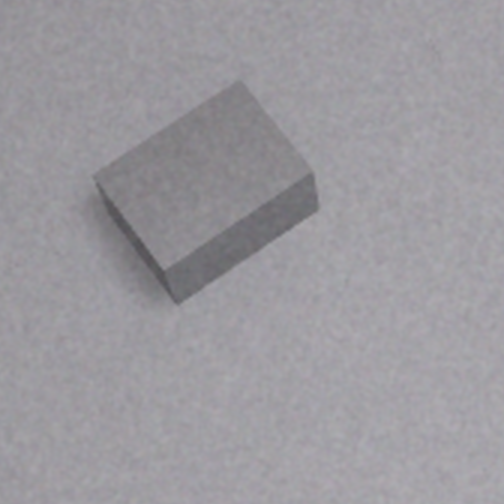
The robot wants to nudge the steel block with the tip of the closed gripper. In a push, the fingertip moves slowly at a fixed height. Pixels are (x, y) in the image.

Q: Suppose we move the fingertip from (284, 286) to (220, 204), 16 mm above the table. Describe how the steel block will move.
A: It slides along with almost no turn.
